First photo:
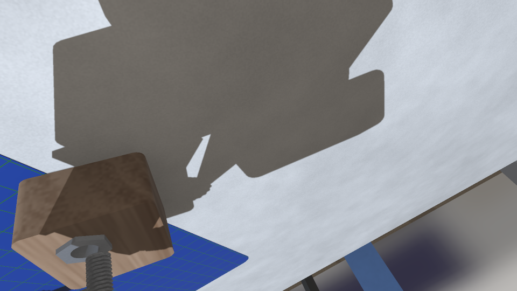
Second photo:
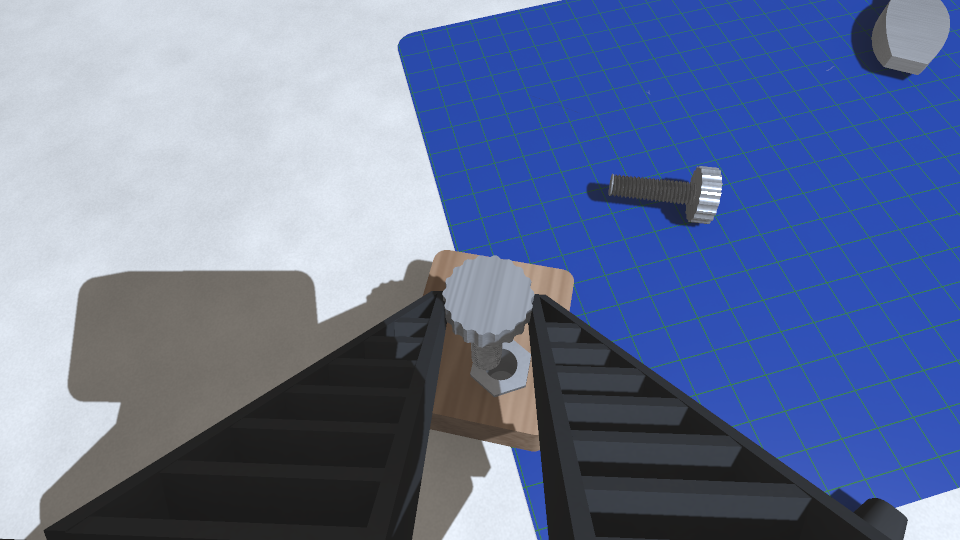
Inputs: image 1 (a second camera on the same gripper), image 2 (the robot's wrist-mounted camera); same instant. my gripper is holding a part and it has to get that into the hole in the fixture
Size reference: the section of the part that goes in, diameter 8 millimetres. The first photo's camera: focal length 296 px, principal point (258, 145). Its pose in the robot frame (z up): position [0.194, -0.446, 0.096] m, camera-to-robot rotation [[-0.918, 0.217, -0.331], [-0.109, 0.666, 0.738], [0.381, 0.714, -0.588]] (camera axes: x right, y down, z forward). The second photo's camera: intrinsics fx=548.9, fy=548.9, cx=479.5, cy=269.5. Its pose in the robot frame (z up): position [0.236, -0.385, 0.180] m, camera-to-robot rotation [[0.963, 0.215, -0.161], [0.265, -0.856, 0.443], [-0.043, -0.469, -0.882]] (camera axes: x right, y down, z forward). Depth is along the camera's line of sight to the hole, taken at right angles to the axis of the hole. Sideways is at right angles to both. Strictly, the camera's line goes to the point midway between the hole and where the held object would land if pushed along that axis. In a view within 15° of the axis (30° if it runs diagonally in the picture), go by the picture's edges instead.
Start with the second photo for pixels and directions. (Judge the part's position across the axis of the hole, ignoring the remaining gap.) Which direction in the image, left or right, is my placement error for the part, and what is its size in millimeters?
Left, 3.7 mm
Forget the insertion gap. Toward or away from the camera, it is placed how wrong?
Too far away from the camera
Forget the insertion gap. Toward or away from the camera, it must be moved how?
Toward the camera
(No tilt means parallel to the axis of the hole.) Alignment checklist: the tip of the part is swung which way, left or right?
left
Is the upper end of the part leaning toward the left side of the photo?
No
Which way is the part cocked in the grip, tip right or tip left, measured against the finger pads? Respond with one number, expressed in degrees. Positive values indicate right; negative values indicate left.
0
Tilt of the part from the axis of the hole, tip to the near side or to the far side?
Near side
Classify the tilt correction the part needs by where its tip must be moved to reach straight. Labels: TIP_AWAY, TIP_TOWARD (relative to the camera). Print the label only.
TIP_AWAY
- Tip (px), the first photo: (98, 256)
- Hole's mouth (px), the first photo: (85, 251)
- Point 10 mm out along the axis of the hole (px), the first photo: (86, 280)
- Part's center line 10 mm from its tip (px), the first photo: (100, 286)
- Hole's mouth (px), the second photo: (500, 364)
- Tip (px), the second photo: (486, 356)
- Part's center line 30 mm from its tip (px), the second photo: (488, 303)
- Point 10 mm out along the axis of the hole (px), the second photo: (500, 351)
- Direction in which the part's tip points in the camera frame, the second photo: [0.00, 0.52, 0.85]
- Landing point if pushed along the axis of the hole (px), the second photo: (486, 360)
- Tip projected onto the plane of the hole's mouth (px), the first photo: (97, 247)
